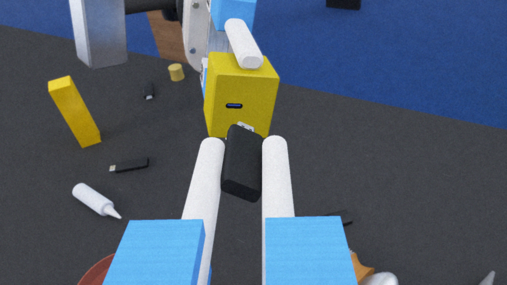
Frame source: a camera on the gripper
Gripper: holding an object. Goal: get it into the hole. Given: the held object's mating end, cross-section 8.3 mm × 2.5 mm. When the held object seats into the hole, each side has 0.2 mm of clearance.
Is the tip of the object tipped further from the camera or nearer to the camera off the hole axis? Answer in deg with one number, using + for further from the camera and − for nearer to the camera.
6

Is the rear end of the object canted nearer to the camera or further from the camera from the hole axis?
Nearer

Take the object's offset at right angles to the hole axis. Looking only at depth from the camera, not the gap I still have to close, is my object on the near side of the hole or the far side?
It's on the near side.

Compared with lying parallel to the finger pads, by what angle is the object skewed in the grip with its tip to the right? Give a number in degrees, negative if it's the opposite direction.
0

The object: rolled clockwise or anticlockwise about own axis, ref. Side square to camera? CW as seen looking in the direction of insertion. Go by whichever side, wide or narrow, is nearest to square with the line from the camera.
Clockwise

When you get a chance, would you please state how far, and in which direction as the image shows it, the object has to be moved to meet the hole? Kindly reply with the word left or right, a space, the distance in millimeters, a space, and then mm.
left 2 mm

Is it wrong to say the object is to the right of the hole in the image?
No

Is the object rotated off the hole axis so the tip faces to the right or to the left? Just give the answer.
Right

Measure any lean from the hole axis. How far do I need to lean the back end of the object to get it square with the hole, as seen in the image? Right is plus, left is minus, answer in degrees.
12°

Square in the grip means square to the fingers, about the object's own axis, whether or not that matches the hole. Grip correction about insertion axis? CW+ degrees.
-30°

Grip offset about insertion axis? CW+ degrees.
+30°

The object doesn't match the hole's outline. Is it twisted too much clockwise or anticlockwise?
clockwise

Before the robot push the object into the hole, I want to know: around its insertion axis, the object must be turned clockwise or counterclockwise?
Counterclockwise
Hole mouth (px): [234, 105]
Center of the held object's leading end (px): [245, 126]
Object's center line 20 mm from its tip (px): [243, 152]
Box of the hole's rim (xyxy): [225, 103, 242, 108]
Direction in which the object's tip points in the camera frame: [0.01, -0.55, 0.84]
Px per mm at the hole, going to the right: 2.0
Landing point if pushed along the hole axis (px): [235, 98]
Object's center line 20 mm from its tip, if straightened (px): [255, 152]
